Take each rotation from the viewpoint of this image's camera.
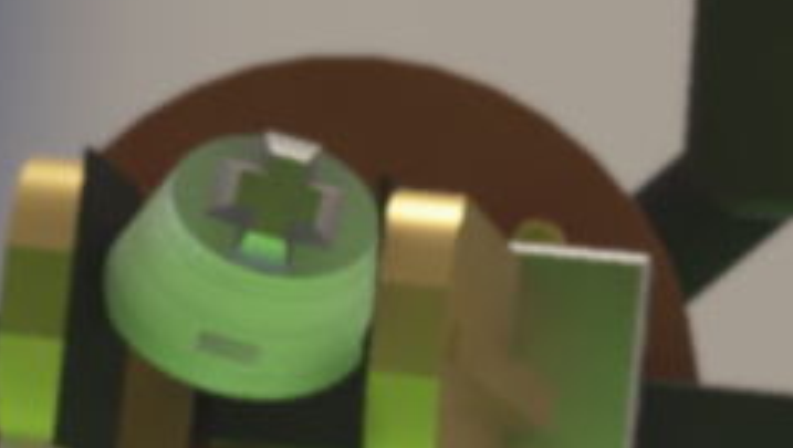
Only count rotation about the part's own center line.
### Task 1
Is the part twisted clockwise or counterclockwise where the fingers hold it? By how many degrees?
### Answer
clockwise, 9°
